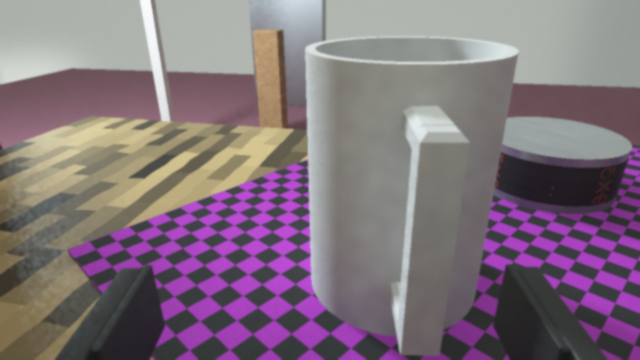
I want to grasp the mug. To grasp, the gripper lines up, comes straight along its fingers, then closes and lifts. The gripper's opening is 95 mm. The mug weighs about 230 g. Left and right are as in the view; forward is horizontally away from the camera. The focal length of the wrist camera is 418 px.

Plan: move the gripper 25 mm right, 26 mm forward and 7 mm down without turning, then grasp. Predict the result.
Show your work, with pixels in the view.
Open fingertips: (261, 261) and (538, 260)
Their height above the table: 38 mm
Way in: clear.
The fingers overlap it by 24 mm from their tips.
Width at the pads: 11 mm
Once gripped, the pads press on it head-on.
Weight: about 230 g
Center of mass: (399, 196)
The pads can hold that.
Answer: It's held firmly, and lifts cleanly.
